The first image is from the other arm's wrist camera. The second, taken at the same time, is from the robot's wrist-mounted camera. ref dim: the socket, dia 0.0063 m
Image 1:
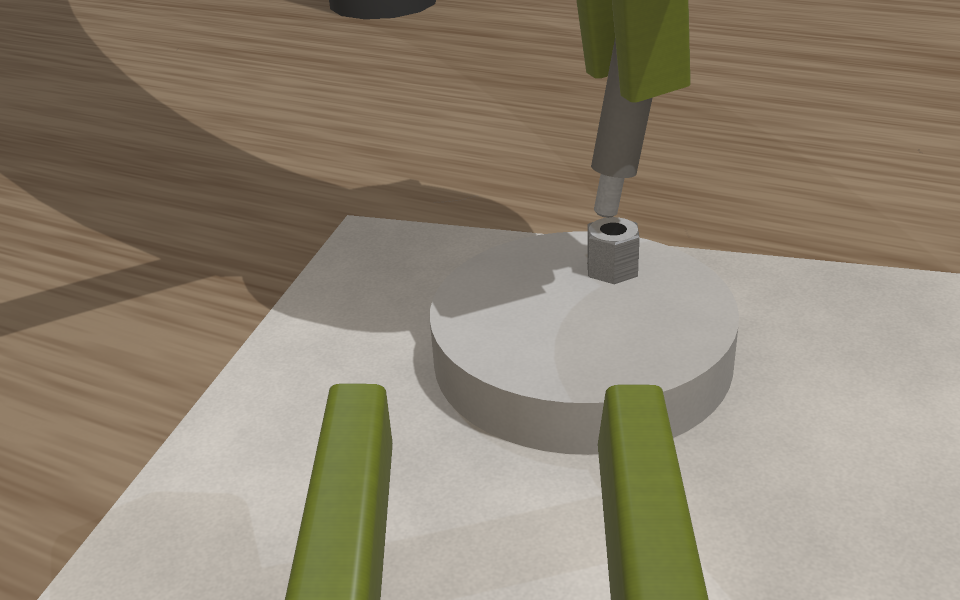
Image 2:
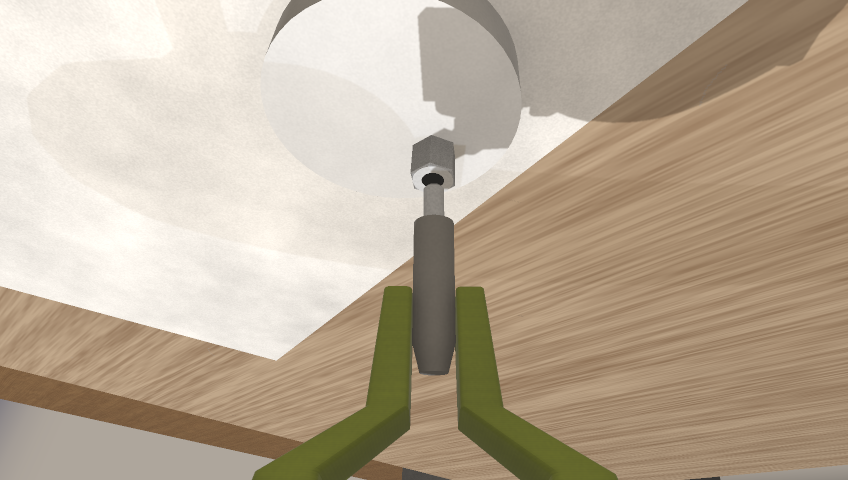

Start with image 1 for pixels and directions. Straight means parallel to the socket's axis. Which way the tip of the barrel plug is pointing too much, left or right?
It points too much to the left.

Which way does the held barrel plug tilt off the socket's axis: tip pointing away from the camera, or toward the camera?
toward

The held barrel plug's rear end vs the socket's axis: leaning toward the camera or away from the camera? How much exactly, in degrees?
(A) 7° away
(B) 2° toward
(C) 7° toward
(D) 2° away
A
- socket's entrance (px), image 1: (613, 229)
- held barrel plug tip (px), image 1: (604, 214)
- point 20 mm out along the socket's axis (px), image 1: (615, 150)
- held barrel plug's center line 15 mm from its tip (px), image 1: (617, 152)
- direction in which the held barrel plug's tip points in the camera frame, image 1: [-0.13, 0.89, 0.45]
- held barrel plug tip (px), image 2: (433, 186)
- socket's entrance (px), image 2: (432, 180)
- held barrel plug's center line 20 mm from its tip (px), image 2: (433, 255)
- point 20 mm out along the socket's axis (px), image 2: (429, 239)
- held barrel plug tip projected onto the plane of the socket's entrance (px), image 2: (434, 175)
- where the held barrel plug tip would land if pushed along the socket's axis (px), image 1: (604, 230)

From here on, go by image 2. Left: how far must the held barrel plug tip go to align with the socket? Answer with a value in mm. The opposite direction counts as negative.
0
